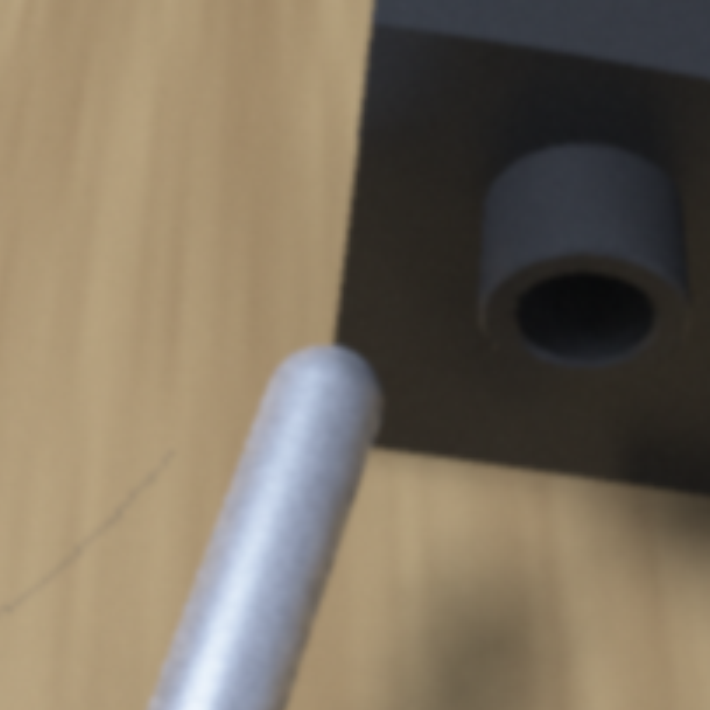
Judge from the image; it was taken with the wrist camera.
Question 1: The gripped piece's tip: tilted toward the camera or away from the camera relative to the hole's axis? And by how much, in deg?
Toward, 4 deg
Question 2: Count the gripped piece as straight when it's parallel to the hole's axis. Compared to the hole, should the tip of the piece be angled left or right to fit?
Left.
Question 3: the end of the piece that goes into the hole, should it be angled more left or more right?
left
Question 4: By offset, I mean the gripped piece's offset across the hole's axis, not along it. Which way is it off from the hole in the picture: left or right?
Left
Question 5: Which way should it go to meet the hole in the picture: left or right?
Right
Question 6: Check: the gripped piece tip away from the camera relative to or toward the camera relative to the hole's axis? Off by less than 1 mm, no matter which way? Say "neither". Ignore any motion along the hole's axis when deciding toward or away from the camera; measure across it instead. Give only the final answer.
Away
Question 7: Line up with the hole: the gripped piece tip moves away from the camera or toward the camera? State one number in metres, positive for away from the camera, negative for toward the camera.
-0.003
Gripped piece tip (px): (340, 357)
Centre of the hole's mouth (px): (584, 321)
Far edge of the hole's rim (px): (576, 364)
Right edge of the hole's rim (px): (654, 327)
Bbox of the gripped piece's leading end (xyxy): [315, 341, 365, 372]
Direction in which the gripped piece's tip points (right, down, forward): [0.31, -0.86, 0.40]
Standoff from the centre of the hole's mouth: 0.003 m
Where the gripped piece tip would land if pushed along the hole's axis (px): (344, 328)
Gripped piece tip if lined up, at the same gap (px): (584, 351)
